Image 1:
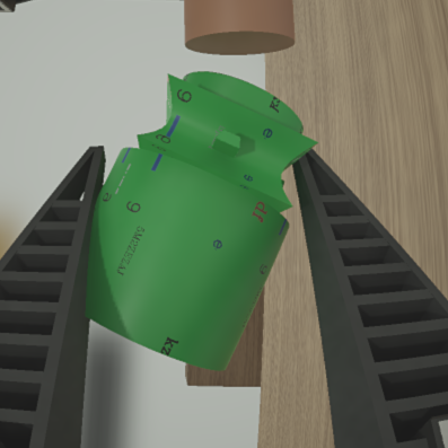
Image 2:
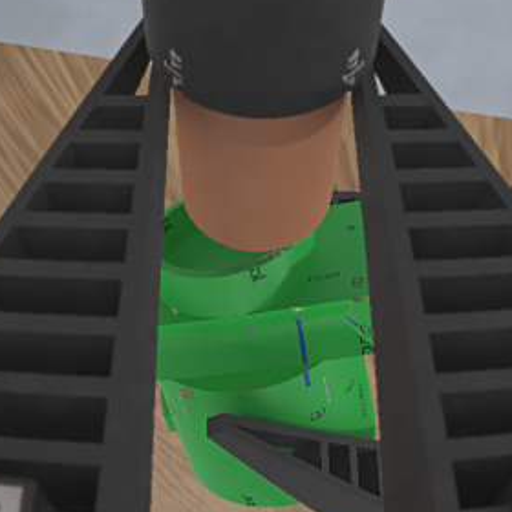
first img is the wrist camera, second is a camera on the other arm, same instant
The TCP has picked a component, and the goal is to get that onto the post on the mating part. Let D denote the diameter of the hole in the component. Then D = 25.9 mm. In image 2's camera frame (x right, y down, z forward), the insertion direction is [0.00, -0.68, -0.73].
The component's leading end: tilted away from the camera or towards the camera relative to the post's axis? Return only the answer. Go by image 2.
Away
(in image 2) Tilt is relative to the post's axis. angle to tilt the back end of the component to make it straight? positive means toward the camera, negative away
-26°
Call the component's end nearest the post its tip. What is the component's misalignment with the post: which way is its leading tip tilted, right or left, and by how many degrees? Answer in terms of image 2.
Left, 12 degrees
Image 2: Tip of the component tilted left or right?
Left
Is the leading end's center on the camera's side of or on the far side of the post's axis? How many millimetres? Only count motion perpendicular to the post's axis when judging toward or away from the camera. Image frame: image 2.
Far side, 1 mm
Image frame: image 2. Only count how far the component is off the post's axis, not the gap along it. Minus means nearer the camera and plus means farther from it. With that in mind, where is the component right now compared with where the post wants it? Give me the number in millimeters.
+1 mm
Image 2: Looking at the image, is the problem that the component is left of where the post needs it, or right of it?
It's left of it.
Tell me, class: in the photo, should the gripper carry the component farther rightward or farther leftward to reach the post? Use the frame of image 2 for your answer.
It should carry it farther rightward.
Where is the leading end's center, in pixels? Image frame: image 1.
[242, 106]
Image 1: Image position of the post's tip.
[240, 44]
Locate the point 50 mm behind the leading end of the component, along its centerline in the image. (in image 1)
[146, 314]
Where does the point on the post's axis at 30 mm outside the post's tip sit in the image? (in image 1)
[243, 183]
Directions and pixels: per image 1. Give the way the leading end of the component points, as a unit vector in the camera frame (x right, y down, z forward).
[0.42, -0.89, 0.19]
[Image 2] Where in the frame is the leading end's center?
[225, 225]
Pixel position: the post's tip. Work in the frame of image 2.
[257, 186]
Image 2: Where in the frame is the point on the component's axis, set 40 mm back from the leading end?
[268, 389]
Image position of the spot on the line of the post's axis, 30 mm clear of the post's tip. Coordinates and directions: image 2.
[254, 274]
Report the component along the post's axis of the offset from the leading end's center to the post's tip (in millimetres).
13 mm
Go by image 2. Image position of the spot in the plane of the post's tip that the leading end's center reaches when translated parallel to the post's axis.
[224, 183]
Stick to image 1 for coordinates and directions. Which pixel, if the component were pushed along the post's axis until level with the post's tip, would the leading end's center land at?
[240, 49]
